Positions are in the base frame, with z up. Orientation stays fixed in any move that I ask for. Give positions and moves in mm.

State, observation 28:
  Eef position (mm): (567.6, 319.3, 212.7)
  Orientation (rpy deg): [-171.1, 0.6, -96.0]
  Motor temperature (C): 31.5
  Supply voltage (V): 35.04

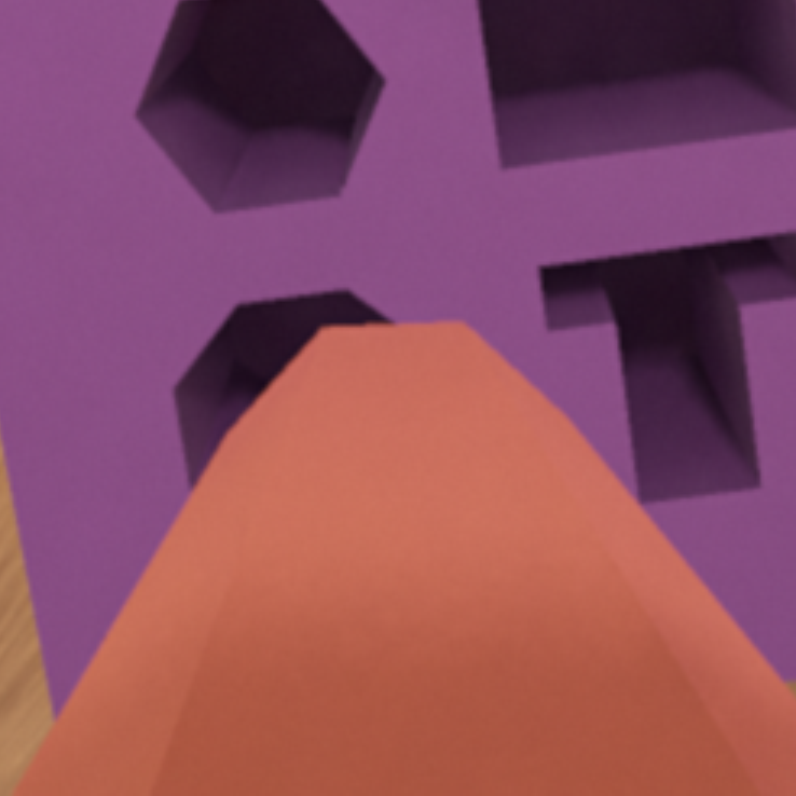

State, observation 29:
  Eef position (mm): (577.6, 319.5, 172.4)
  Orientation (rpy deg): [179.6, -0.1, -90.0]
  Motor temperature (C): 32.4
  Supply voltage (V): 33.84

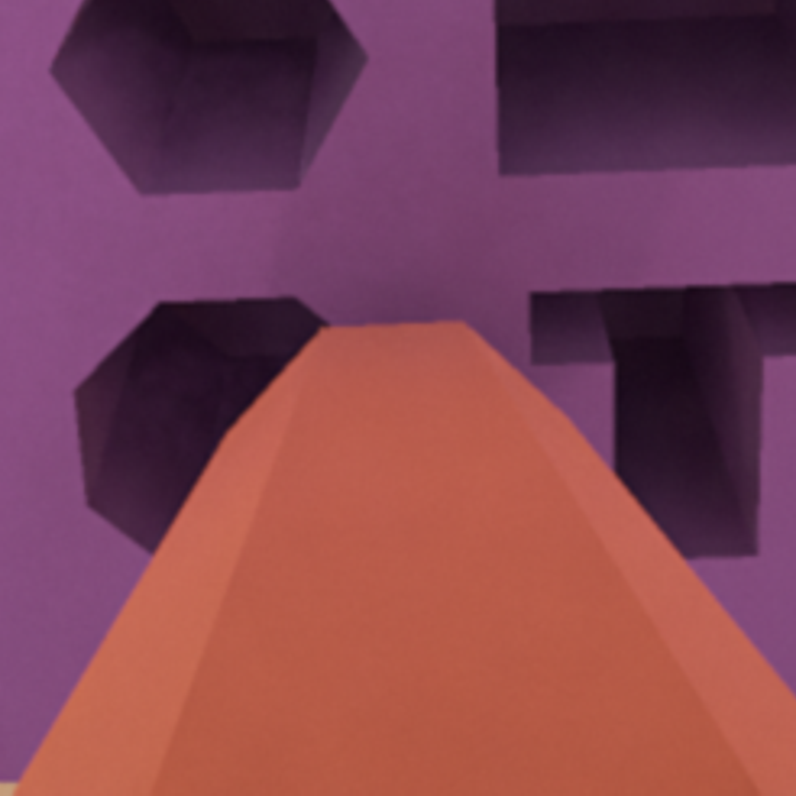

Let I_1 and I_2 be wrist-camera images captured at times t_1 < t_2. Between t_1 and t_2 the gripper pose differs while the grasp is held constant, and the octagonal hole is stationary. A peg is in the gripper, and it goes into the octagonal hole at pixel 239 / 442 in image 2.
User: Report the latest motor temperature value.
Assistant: 32.4 C

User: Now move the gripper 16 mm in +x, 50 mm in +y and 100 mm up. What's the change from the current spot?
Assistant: (16.0, 50.0, 100.0)

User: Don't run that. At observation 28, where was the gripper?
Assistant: (567.6, 319.3, 212.7)

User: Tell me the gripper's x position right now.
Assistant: 577.6 mm

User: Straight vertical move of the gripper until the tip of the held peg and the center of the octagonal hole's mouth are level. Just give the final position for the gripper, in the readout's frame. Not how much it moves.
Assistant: (577.6, 319.5, 159.9)
